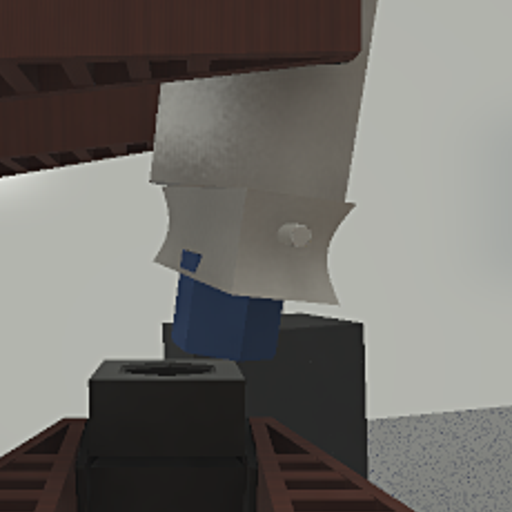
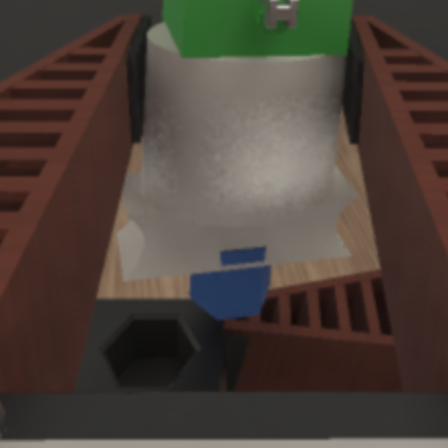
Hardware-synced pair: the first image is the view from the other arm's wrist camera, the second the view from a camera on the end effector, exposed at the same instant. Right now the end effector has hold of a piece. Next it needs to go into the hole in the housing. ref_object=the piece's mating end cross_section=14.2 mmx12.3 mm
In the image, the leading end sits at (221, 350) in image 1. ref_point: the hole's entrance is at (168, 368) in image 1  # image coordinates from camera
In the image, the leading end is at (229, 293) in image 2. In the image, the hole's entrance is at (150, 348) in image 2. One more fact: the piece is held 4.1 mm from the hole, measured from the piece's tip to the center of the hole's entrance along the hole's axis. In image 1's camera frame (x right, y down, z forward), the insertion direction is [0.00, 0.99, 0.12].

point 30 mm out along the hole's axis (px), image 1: (167, 163)
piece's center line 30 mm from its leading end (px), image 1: (254, 118)
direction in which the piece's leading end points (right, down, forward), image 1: [-0.13, 0.98, 0.18]
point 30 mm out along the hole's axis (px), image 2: (141, 194)
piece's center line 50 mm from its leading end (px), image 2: (251, 13)
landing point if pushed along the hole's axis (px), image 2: (230, 312)
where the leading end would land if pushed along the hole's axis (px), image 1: (221, 381)

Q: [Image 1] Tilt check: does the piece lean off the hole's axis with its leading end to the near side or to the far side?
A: far side

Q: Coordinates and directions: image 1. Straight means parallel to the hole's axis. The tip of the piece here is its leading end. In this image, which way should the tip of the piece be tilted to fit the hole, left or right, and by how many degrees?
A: Right, 7.3 degrees

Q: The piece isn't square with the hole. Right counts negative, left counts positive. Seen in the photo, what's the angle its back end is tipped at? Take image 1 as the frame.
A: -7.3°

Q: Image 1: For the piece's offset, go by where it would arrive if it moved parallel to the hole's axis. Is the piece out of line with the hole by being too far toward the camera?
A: Yes

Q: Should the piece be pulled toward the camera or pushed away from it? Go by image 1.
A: pushed

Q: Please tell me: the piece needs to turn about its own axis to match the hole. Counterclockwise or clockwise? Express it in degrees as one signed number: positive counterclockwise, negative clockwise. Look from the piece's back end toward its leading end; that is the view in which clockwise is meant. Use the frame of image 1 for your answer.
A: -15.1

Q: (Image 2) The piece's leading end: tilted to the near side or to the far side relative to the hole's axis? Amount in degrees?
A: near side, 6.7°

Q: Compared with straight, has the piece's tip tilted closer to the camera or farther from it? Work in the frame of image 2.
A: Closer to the camera.

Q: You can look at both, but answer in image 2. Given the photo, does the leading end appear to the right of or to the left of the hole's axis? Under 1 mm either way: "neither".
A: right

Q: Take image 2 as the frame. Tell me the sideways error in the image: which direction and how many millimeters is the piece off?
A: Right, 13.5 mm
